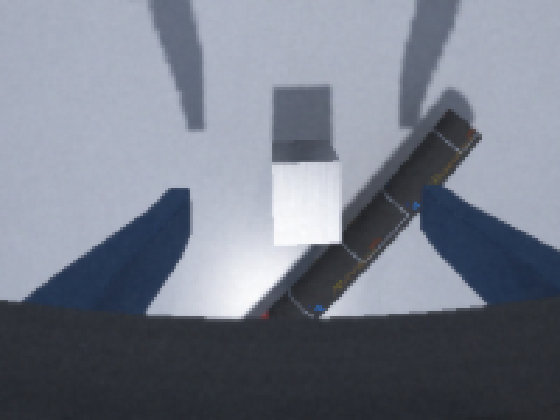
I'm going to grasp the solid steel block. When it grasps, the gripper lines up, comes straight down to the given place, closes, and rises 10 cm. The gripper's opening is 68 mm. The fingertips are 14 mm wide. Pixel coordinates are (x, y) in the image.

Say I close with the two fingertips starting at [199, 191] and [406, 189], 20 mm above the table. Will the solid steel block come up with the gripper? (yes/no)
yes
